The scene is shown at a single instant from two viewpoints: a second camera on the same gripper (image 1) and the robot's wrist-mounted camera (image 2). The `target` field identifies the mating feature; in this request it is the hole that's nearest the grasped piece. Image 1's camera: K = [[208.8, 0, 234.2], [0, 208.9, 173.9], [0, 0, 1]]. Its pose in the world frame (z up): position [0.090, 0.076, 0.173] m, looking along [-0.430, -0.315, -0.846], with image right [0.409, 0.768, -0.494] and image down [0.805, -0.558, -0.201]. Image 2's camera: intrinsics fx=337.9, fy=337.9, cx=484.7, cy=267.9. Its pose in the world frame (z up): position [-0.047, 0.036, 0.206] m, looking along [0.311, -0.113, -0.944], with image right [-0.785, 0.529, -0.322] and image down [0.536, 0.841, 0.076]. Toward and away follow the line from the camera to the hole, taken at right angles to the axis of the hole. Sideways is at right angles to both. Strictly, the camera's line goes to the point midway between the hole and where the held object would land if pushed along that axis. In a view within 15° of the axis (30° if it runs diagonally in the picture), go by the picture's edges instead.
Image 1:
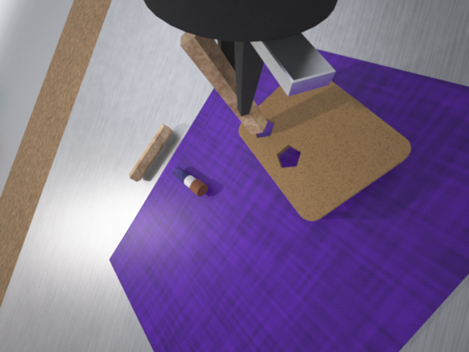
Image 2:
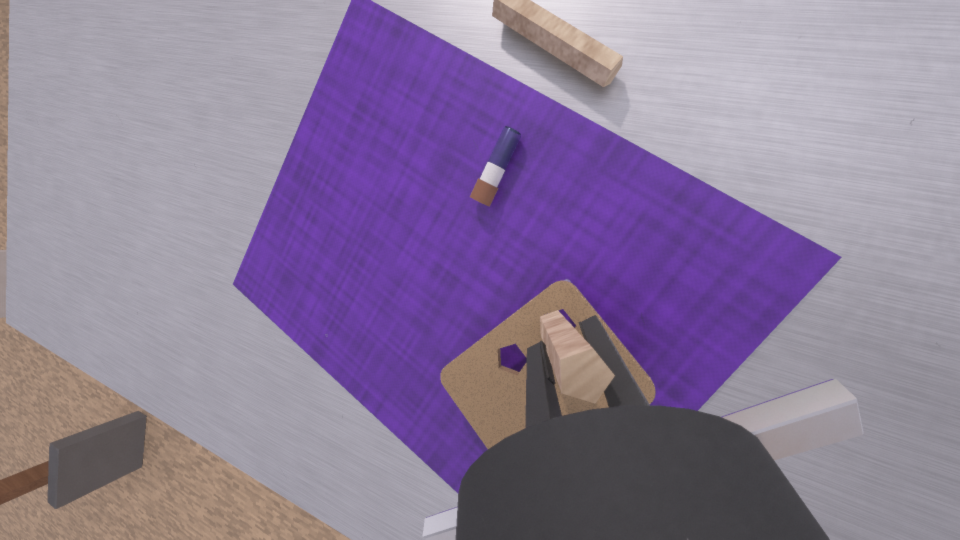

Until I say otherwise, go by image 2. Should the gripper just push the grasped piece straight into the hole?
No. Swing the grasped piece's back end 11 degrees left and 9 degrees away from the camera, pivoting on its tip. Move the grasped piece 2.2 mm right and 0.9 mm away from the camera. Then guide it straight in.
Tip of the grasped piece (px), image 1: (258, 126)
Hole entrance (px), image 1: (263, 127)
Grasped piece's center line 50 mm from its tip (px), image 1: (222, 77)
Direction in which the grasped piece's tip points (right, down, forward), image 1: [0.52, 0.43, 0.74]
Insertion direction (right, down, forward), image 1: [0.49, 0.20, 0.85]
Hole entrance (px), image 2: (558, 325)
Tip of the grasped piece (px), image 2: (553, 325)
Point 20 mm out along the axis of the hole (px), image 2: (553, 335)
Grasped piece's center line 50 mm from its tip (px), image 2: (568, 349)
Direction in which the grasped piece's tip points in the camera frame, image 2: [0.09, -0.01, 1.00]
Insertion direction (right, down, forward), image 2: [0.32, -0.08, 0.94]
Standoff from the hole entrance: 7.3 mm
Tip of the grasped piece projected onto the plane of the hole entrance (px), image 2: (555, 322)
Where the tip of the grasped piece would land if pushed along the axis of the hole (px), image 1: (261, 130)
